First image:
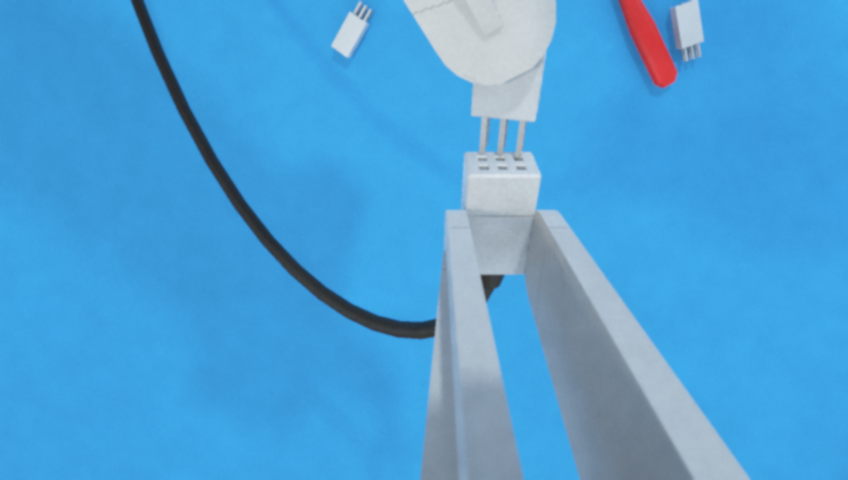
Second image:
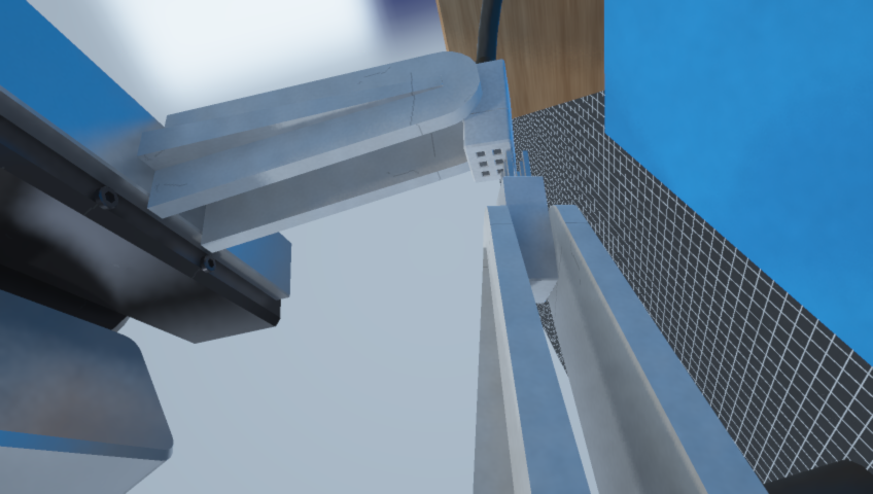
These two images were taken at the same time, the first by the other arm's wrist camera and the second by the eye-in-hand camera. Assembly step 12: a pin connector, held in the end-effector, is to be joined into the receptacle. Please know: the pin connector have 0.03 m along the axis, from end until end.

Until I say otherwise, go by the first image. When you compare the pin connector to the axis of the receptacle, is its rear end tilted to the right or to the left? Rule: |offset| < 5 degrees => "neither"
neither
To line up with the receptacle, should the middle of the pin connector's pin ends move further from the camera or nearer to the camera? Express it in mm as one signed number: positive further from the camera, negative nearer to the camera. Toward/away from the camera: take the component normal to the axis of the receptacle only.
-4.7
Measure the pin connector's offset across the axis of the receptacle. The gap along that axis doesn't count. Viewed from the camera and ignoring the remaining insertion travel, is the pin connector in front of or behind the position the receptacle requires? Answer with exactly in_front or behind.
behind
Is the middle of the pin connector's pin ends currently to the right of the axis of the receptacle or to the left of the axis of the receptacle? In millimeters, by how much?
Left, 0.3 mm
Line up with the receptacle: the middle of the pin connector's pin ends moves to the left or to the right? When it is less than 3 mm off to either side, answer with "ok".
ok
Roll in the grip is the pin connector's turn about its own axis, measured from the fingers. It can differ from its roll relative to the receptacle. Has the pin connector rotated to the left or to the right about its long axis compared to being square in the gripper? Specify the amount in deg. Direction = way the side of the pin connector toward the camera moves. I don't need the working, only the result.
Left, 3.6 degrees
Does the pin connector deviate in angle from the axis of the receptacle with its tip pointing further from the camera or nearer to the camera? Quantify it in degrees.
Nearer, 2.1 degrees
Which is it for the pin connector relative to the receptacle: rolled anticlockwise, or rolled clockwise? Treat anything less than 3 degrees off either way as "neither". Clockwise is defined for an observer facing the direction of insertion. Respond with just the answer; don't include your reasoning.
Clockwise
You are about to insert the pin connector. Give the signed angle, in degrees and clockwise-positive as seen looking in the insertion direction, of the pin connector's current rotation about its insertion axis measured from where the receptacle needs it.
+15.6°
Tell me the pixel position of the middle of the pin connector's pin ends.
(501, 150)
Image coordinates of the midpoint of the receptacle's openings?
(501, 162)
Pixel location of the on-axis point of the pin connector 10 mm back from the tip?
(506, 100)
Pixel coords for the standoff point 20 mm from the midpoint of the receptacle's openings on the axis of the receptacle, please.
(513, 52)
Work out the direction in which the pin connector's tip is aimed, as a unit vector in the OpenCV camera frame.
[0.00, 0.82, 0.57]
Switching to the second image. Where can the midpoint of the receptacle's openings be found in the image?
(491, 163)
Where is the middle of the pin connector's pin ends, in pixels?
(513, 162)
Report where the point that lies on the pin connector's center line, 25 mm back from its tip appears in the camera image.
(527, 266)
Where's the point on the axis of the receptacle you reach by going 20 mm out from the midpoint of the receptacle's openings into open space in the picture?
(496, 244)
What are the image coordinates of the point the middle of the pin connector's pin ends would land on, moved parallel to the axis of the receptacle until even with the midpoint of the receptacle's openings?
(513, 161)
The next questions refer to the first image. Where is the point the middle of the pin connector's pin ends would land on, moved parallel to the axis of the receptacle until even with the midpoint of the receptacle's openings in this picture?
(501, 151)
